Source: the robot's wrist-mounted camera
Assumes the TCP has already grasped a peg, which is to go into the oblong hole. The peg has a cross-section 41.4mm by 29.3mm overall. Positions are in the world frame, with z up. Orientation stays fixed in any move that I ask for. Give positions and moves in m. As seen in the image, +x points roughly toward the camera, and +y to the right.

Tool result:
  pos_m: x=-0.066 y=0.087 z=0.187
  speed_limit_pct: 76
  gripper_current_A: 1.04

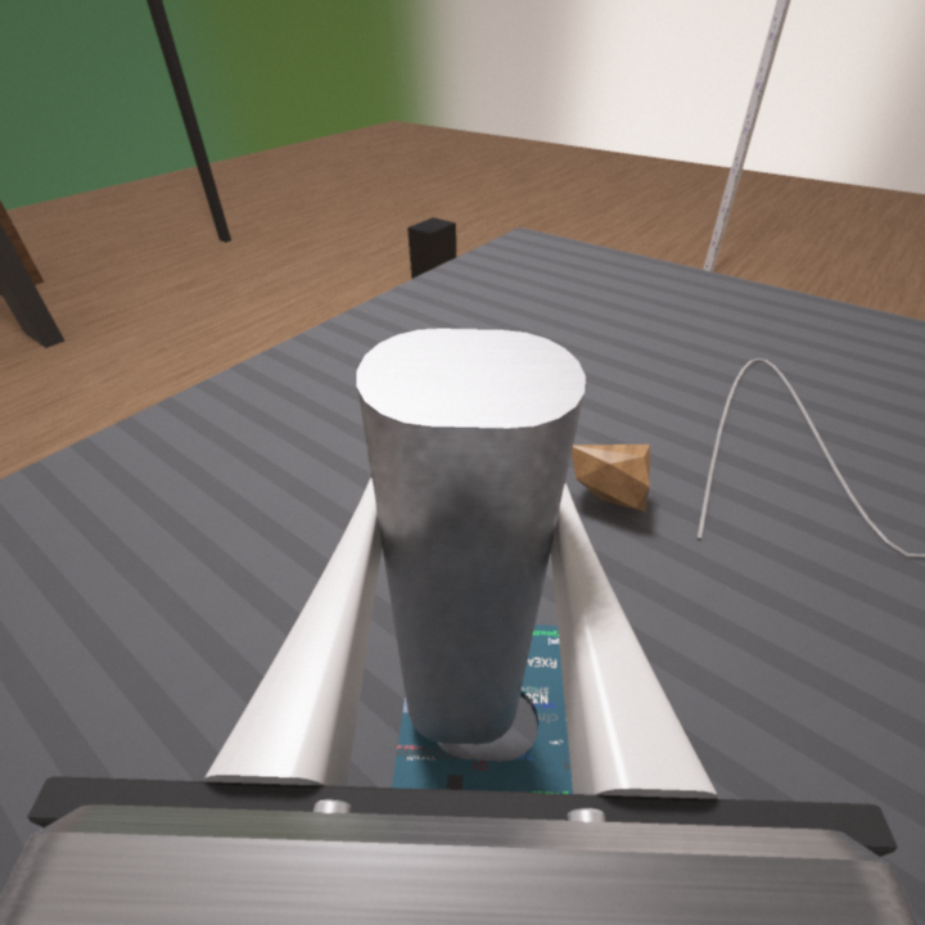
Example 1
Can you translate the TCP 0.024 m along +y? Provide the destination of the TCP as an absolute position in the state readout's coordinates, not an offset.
x=-0.066 y=0.111 z=0.187
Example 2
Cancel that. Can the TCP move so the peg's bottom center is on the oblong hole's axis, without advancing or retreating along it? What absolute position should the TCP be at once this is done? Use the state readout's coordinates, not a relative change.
x=-0.064 y=0.095 z=0.187
